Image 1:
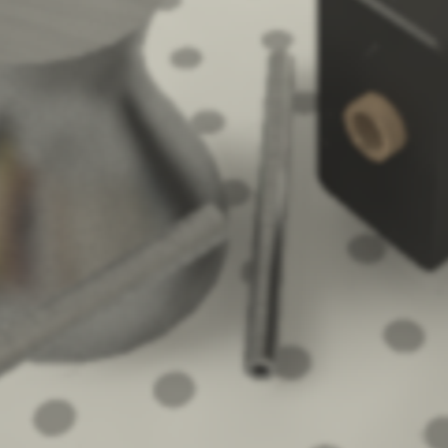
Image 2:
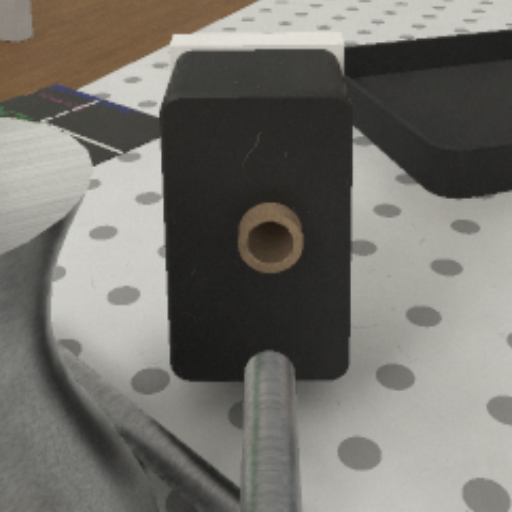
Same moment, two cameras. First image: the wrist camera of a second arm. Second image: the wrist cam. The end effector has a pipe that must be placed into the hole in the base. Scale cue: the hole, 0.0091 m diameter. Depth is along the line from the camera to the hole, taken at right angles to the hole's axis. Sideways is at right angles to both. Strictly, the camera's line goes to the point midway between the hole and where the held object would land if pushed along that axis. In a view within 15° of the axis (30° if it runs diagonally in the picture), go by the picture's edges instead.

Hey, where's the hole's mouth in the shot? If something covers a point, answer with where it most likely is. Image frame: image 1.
(367, 132)
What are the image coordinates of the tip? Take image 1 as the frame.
(216, 221)
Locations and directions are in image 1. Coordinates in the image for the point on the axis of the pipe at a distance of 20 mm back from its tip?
(133, 272)
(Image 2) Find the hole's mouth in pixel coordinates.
(270, 243)
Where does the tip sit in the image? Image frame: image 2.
(269, 373)
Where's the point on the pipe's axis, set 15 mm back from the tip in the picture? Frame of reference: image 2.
(270, 446)
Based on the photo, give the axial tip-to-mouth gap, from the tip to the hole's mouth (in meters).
0.040 m
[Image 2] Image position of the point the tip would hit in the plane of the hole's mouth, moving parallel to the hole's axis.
(267, 237)
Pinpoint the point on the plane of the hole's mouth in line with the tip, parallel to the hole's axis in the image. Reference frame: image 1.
(365, 125)
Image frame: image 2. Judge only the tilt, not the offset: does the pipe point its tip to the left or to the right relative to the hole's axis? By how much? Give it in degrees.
0°
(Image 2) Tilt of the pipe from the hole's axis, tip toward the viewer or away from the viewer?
away
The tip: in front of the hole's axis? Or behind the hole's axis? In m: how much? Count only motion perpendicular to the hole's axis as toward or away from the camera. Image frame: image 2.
in front, 0.001 m
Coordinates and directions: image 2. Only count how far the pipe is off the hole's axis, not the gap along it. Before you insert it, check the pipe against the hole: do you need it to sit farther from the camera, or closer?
Farther
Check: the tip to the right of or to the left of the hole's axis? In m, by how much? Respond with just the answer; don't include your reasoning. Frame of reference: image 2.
0.000 m
